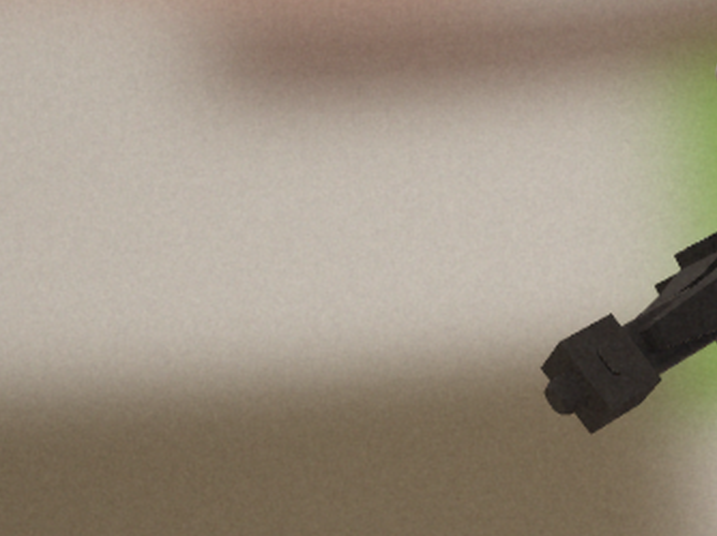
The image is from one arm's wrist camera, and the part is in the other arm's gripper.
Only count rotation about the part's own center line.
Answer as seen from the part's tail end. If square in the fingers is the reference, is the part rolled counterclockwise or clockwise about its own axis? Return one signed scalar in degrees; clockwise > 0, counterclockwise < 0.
+16
